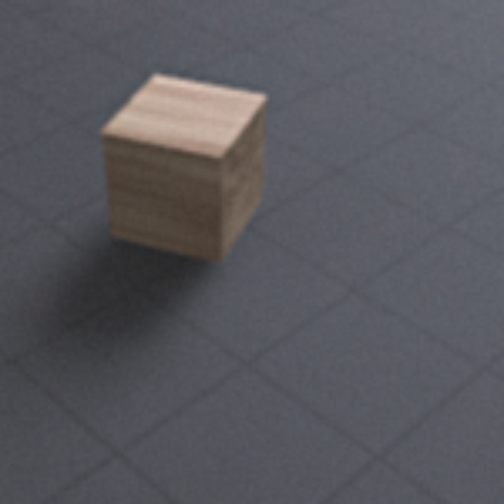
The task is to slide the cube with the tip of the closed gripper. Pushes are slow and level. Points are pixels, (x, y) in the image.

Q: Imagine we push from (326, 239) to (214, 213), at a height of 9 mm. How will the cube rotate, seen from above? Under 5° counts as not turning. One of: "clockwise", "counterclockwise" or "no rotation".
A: clockwise
